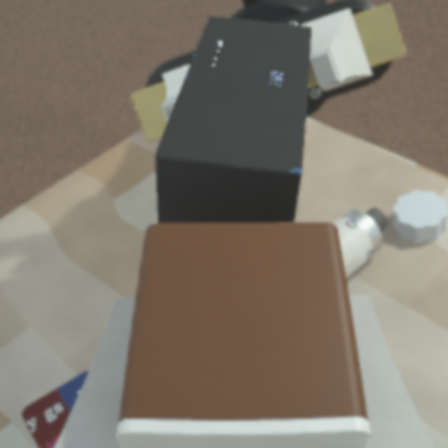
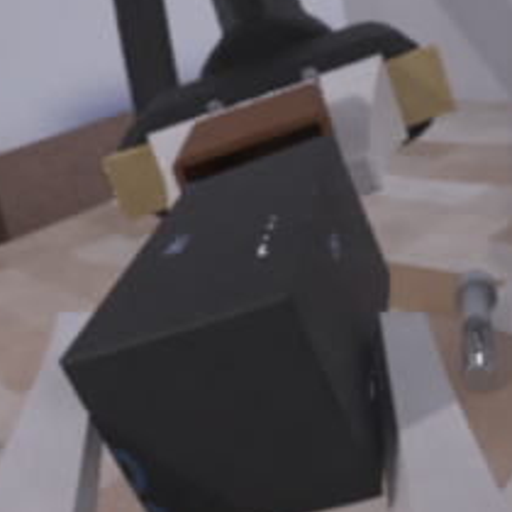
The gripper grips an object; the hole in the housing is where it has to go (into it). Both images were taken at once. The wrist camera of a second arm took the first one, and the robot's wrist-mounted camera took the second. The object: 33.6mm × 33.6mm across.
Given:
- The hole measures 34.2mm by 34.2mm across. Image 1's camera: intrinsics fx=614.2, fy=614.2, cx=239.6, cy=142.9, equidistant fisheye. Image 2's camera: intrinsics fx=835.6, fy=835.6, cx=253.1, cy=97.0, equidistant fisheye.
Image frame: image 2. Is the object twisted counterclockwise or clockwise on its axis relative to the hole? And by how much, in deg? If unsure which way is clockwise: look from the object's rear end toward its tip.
counterclockwise, 3 degrees
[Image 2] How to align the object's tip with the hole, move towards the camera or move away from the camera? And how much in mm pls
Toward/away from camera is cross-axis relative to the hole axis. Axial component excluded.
away, 2.4 mm
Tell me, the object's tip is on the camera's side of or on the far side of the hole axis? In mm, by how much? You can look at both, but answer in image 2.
camera's side, 2.4 mm
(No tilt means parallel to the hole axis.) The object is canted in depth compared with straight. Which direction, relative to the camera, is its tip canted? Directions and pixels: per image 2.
Toward the camera
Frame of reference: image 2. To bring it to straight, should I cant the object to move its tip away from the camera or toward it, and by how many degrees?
Tip away from the camera, 3°
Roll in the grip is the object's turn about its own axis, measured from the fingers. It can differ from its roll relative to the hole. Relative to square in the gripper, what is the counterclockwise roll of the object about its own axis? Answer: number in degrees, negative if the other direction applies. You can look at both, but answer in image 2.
+24
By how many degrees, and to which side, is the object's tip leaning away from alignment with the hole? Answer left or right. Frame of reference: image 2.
7 degrees, right
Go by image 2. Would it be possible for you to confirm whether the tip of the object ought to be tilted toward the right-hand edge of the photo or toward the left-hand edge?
It ought to be tilted toward the left-hand edge.
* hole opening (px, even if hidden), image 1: (242, 284)
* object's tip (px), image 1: (224, 219)
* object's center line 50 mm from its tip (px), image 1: (248, 105)
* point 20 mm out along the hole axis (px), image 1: (241, 221)
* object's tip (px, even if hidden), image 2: (288, 229)
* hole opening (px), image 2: (273, 211)
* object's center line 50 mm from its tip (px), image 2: (250, 344)
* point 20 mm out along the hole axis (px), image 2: (272, 239)
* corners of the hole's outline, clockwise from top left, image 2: (180, 168), (318, 121), (363, 251), (230, 294)
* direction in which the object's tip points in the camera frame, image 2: [0.16, -0.22, 0.96]
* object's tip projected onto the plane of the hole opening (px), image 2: (288, 201)
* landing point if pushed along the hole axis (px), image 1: (223, 282)
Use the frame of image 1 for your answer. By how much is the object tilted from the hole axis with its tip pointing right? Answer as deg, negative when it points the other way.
-8
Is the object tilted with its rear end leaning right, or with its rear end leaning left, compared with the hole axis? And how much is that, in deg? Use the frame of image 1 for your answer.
right, 8 degrees
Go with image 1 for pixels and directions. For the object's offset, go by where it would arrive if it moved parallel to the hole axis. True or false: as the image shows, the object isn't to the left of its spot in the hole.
False
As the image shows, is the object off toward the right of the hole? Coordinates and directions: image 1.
No
